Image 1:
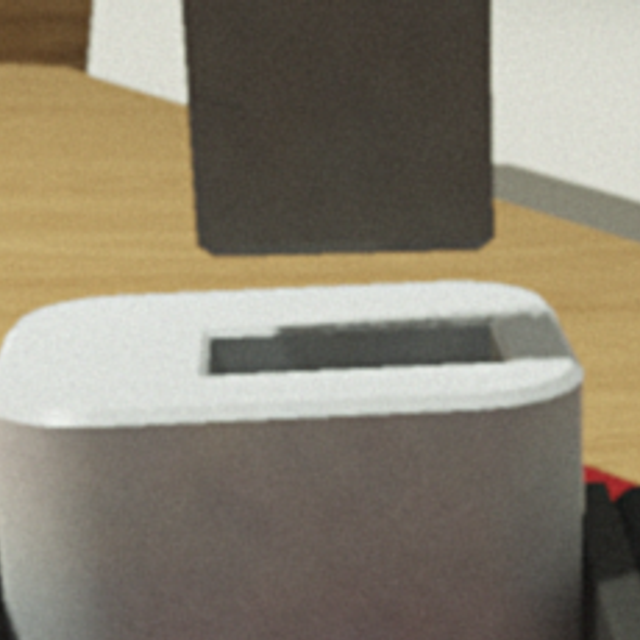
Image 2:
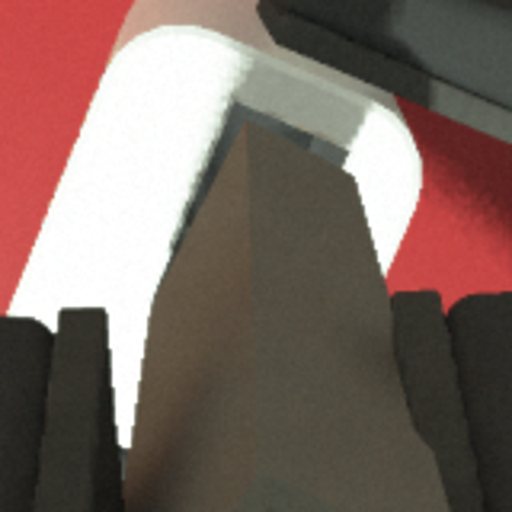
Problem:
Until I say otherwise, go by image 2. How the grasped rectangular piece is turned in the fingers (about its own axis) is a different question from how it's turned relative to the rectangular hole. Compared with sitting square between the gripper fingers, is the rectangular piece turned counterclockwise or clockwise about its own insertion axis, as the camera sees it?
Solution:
Clockwise
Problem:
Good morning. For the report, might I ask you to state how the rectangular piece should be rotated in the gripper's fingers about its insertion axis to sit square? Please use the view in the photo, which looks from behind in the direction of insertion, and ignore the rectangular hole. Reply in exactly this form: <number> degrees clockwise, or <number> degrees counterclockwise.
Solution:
30 degrees counterclockwise
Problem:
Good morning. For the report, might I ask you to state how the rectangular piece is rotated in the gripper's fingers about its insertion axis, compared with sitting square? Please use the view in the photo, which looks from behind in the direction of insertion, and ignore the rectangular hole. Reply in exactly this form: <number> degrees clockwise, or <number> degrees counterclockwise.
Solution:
30 degrees clockwise
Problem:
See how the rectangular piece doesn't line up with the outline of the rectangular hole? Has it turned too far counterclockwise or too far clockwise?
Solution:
clockwise
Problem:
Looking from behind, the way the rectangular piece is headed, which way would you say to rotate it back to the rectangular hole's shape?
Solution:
Counterclockwise.
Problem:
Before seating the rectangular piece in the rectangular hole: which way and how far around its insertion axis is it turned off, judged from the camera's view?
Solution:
clockwise 4°
